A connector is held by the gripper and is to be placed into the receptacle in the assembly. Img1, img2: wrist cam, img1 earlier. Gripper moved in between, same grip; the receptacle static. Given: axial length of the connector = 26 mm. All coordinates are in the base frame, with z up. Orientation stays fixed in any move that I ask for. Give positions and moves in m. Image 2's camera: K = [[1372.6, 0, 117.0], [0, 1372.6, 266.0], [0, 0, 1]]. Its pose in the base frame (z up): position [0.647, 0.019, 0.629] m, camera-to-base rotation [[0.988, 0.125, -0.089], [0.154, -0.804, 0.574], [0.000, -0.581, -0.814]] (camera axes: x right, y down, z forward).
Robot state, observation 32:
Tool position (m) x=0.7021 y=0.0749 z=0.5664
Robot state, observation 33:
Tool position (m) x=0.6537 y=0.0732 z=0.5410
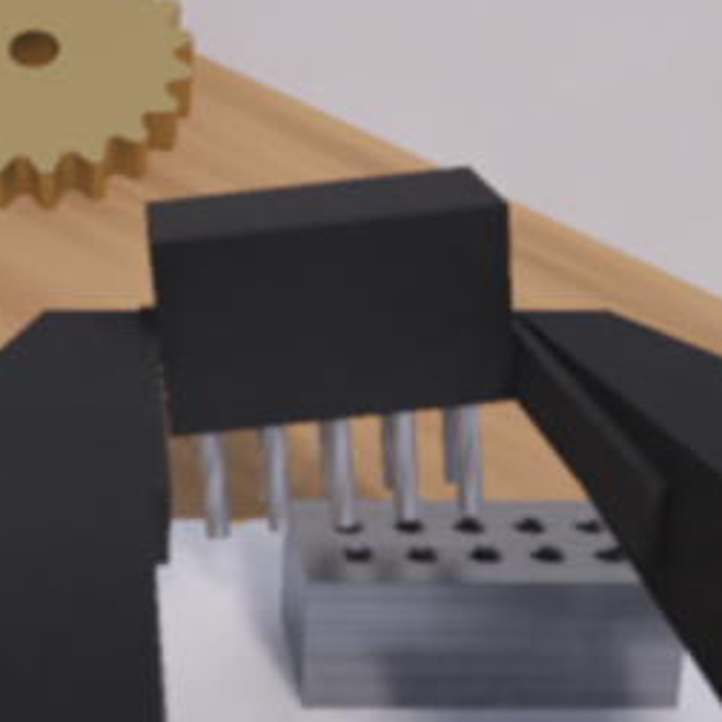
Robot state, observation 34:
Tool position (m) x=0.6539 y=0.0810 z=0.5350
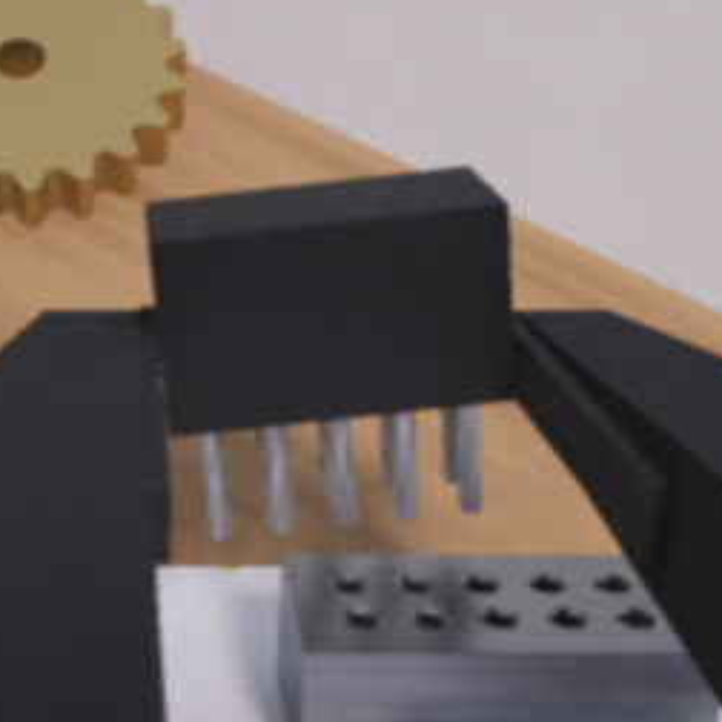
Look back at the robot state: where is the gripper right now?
x=0.6539 y=0.0810 z=0.5350
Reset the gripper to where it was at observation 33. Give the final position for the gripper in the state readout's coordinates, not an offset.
x=0.6537 y=0.0732 z=0.5410
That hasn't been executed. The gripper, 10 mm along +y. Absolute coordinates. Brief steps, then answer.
Now at x=0.6539 y=0.0810 z=0.5350
Move by x=0.0000 y=0.0100 z=0.0000
x: 0.6539 + 0.0000 = 0.6539
y: 0.0810 + 0.0100 = 0.0910
z: 0.5350 + 0.0000 = 0.5350
Answer: x=0.6539 y=0.0910 z=0.5350
